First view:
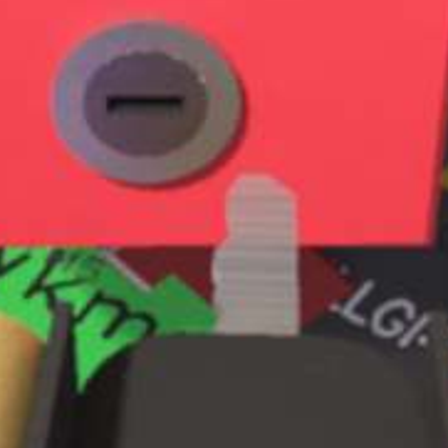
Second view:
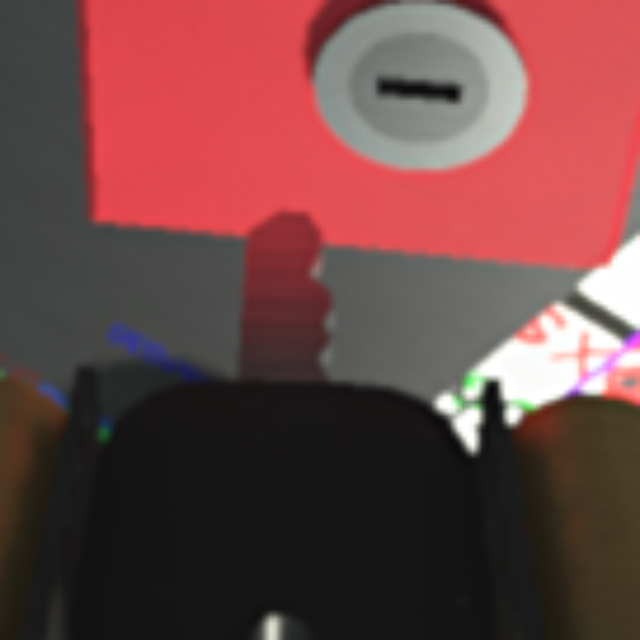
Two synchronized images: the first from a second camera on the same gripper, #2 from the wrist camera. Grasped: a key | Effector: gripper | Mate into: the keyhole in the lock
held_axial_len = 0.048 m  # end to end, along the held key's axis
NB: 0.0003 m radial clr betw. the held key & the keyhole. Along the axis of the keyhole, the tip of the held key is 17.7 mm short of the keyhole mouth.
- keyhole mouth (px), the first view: (145, 104)
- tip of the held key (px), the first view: (254, 181)
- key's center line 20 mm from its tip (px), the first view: (250, 337)
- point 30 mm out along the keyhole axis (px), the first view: (140, 288)
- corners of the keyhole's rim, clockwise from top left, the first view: (106, 95), (184, 95), (183, 113), (107, 113)
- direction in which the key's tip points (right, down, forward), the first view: [0.02, -0.46, 0.89]
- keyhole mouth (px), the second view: (419, 89)
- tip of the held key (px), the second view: (292, 219)
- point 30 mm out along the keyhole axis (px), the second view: (413, 314)
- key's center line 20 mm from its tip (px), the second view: (288, 385)
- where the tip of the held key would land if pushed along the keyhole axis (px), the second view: (308, 99)
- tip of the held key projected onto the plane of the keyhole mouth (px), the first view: (244, 85)
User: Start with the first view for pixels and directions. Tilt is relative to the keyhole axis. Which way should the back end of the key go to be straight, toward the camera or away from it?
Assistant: Toward the camera, by 4°.
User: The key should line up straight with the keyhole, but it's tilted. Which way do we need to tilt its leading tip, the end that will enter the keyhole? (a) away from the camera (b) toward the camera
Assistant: a
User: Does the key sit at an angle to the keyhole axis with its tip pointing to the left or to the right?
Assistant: right
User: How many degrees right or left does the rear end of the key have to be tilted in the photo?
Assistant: 5° right.
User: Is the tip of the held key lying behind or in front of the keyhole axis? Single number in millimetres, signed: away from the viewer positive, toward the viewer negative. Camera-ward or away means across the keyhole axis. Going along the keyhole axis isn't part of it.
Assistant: -1.9
